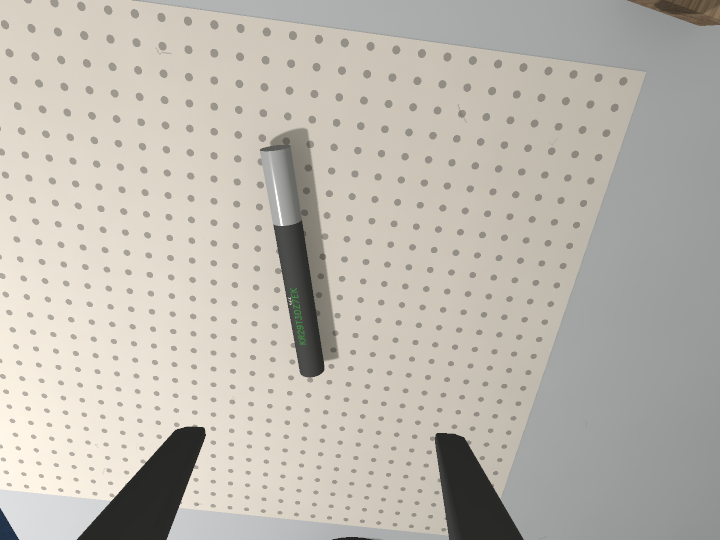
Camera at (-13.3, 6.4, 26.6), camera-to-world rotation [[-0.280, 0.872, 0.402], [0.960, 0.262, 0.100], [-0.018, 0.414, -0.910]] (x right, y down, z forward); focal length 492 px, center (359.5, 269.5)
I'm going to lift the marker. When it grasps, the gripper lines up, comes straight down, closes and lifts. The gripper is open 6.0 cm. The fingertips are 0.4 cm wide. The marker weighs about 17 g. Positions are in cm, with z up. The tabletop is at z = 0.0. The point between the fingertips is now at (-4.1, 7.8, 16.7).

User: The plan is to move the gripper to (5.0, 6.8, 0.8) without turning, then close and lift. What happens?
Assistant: It's held firmly, and lifts cleanly.

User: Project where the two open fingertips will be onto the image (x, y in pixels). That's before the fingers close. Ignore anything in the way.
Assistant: (244, 353) and (339, 356)

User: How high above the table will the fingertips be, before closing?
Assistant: 0.8 cm
